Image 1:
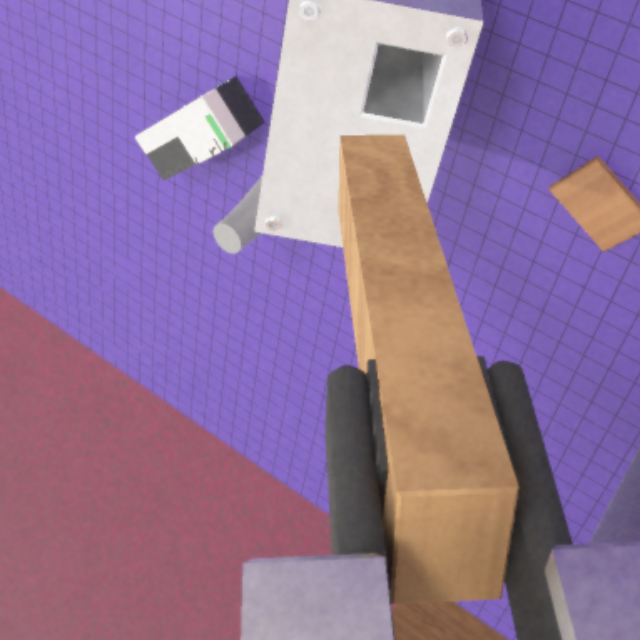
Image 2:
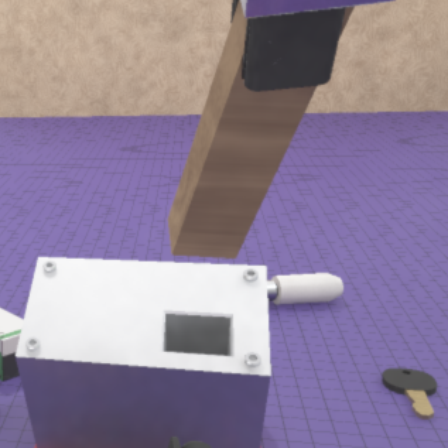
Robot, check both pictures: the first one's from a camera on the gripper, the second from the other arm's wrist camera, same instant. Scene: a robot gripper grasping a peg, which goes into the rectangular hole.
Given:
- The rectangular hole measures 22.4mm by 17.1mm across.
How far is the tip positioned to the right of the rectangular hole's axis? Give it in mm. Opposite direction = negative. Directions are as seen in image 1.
-6.6
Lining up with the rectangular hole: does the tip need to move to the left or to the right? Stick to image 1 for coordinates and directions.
Right
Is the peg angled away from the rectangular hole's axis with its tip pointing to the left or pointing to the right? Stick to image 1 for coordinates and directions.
Left
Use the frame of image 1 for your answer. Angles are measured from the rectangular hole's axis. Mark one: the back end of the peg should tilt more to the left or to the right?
left
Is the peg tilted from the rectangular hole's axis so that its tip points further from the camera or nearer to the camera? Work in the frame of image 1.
Further
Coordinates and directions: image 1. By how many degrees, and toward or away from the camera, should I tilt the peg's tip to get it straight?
11 degrees, toward the camera.
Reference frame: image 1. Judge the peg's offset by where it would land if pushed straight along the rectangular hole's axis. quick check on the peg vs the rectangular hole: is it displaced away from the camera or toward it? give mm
toward the camera, 1.1 mm
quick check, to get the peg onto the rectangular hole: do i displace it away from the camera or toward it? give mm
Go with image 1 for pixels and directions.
away from the camera, 1.1 mm
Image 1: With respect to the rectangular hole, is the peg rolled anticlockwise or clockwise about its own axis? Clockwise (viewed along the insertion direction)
Anticlockwise
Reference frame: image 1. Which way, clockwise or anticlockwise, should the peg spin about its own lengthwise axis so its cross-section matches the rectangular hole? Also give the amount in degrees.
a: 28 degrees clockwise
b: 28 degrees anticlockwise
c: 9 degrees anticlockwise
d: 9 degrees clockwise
d
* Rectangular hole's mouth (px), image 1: (401, 86)
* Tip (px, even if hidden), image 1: (370, 173)
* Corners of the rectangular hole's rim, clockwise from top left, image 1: (378, 45), (443, 57), (423, 125), (362, 114)
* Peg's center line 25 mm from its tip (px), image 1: (383, 229)
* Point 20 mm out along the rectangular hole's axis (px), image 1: (400, 130)
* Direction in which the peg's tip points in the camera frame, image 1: [-0.06, -0.43, 0.90]
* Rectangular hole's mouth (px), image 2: (197, 332)
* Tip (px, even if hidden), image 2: (200, 239)
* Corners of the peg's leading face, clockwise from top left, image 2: (168, 220), (227, 224), (233, 258), (172, 255)
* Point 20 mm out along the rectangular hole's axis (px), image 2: (198, 294)
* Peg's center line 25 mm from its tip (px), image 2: (221, 187)
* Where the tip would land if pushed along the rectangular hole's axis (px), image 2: (198, 317)
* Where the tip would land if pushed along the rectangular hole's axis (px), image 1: (377, 81)
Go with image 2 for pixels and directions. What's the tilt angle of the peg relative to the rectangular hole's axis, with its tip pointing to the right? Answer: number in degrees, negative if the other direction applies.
-12
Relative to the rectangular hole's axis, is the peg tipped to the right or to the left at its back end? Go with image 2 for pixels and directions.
Right
